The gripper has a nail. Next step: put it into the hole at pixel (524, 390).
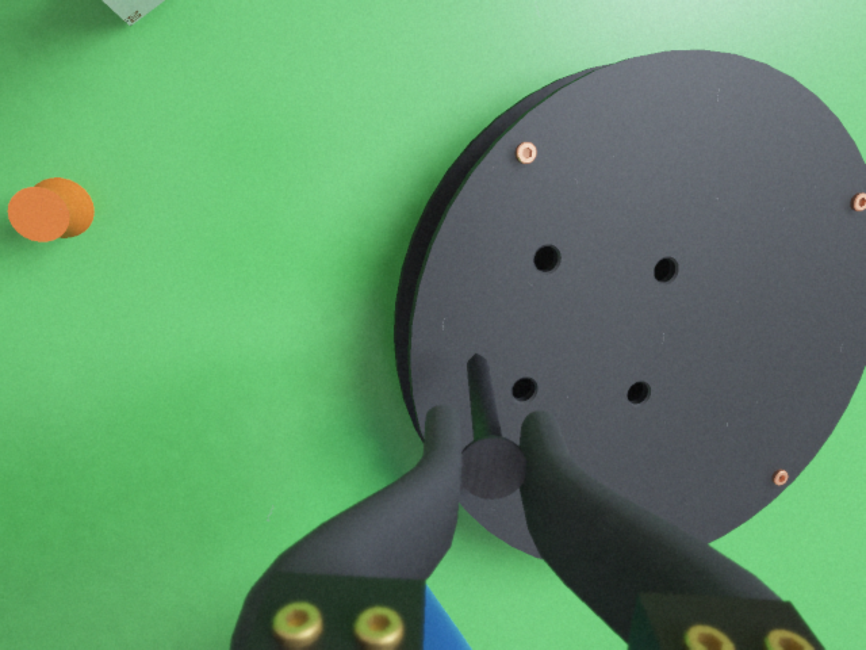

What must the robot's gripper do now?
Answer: Tilt the nail's back end 16 degrees right, pivoting on its leading end. Shift the nail 19 mm right and 17 mm down in the image. Then guide it straight in.

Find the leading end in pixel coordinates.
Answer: (476, 354)

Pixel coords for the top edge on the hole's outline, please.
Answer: (524, 379)

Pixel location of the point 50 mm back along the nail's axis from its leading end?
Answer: (487, 439)

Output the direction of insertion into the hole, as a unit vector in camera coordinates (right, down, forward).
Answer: [-0.26, -0.26, 0.93]

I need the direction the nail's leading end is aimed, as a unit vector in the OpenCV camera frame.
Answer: [0.02, -0.30, 0.95]

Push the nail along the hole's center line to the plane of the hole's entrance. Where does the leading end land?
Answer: (466, 344)

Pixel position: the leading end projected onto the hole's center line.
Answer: (536, 402)
